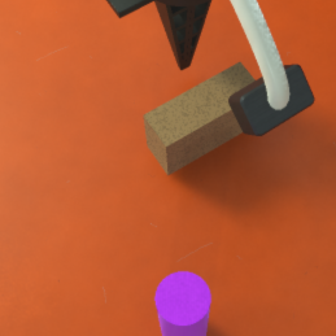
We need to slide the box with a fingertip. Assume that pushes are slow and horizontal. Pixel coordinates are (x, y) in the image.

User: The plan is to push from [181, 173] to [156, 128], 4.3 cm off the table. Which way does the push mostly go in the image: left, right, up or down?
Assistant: up

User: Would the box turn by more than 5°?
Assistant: Yes
